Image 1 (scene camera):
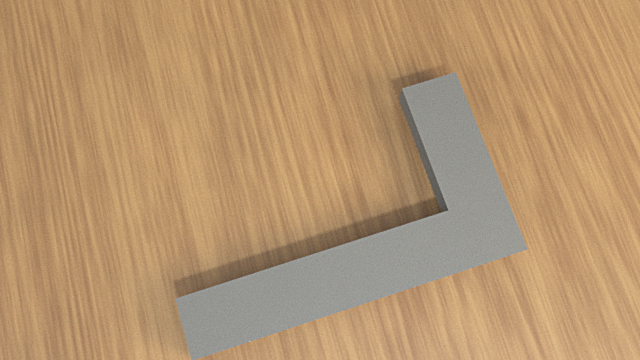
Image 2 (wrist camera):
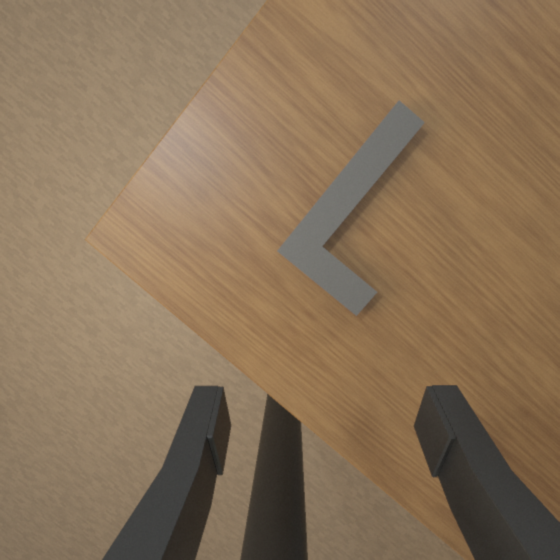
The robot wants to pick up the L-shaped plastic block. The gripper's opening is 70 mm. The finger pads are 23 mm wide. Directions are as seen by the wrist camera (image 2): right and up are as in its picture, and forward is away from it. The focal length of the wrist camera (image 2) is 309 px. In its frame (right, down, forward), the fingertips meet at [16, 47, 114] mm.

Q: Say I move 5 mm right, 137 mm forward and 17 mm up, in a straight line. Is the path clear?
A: No.

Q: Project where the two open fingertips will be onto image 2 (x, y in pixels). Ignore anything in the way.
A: [262, 316] and [349, 315]
